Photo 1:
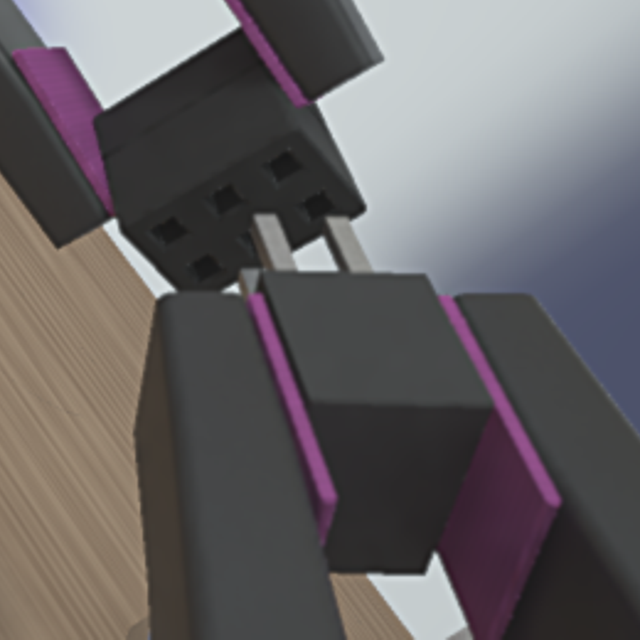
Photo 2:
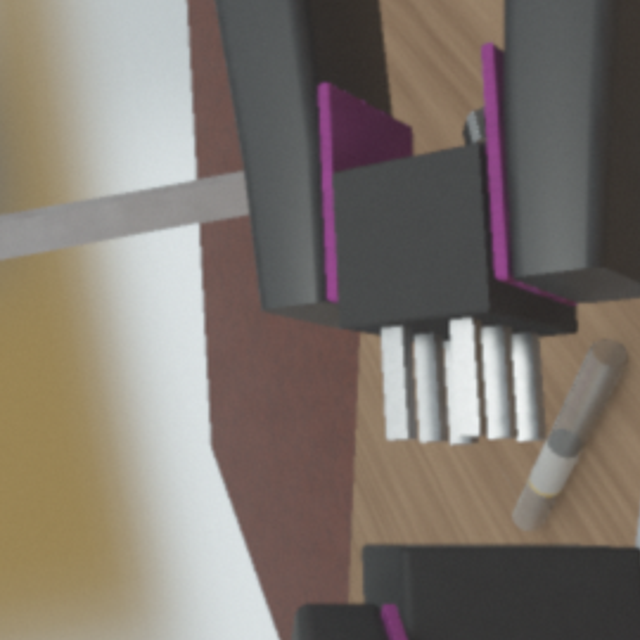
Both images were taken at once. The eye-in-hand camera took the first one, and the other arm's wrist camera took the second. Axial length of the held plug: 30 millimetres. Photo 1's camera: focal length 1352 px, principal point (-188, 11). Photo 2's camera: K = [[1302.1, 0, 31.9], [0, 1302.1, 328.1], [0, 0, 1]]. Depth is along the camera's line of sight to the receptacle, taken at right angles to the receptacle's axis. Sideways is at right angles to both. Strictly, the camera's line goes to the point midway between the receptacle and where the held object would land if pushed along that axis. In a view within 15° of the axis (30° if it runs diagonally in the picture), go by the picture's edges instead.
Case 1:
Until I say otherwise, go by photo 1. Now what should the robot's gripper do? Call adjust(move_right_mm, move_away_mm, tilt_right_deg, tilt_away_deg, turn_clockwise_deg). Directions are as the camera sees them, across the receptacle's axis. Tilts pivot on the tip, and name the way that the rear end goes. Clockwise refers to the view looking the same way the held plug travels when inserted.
adjust(-2.2, 0.8, -1, 1, 48)
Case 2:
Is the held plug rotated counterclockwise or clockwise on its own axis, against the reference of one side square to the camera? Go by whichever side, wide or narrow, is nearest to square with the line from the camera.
Clockwise
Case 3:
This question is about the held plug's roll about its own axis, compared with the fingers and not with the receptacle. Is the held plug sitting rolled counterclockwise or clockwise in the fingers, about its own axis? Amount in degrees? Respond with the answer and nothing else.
Clockwise, 2°
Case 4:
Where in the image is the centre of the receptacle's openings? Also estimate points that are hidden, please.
(242, 221)
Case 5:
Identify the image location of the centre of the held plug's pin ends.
(284, 278)
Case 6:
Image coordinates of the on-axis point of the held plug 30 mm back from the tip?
(371, 493)
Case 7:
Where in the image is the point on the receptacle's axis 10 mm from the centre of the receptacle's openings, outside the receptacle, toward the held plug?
(263, 278)
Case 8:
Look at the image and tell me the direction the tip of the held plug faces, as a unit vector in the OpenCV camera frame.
[0.02, -0.52, 0.85]
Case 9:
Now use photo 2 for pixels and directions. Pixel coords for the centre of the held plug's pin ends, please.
(468, 439)
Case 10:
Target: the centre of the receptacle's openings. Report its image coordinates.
(494, 545)
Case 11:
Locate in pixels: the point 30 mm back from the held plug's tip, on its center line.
(452, 178)
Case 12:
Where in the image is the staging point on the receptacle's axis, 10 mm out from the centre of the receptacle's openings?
(489, 454)
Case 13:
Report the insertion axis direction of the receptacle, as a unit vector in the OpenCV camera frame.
[0.00, 0.99, -0.15]
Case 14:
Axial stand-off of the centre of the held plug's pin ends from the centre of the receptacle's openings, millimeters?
11.7 mm
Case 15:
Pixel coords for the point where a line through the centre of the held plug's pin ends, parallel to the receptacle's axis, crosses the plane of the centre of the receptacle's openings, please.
(474, 545)
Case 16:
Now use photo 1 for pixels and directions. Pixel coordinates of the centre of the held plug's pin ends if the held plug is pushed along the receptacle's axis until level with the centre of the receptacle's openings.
(258, 211)
